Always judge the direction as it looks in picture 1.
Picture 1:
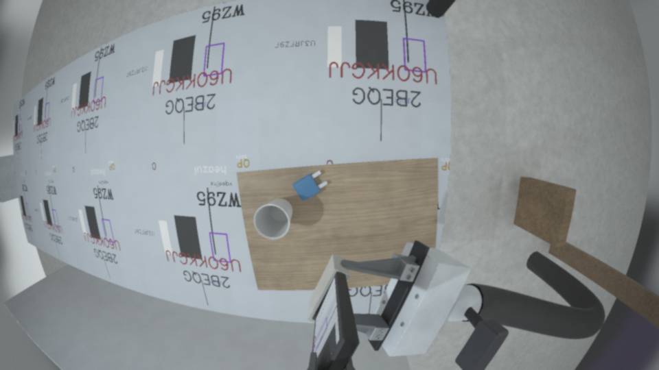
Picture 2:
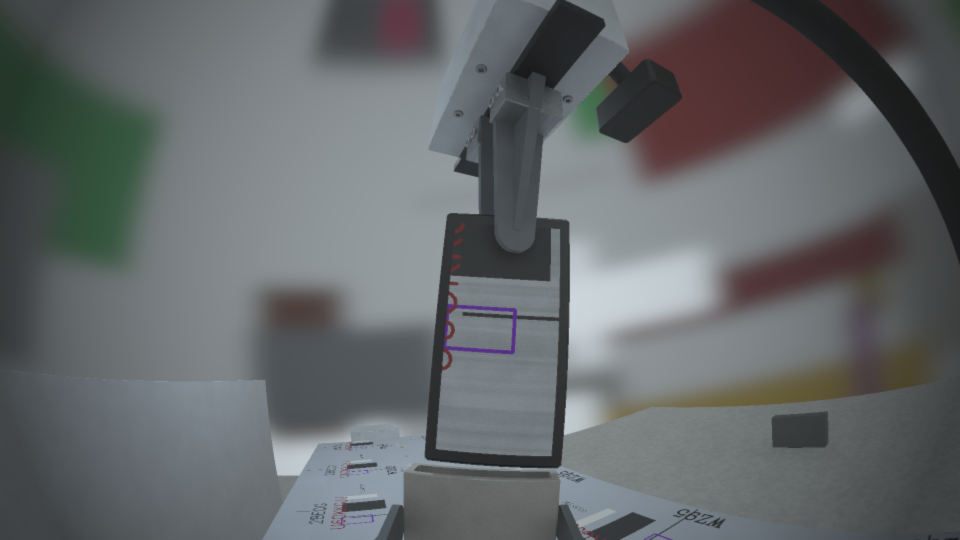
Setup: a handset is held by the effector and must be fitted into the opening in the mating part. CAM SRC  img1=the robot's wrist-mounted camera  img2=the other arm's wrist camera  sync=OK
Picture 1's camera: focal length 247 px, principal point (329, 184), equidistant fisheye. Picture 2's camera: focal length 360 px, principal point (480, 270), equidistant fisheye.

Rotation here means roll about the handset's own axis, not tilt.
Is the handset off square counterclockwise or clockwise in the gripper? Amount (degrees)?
clockwise, 22.1°
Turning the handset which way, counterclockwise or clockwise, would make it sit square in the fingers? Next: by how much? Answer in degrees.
counterclockwise, 22.1°
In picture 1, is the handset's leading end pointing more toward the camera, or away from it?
away
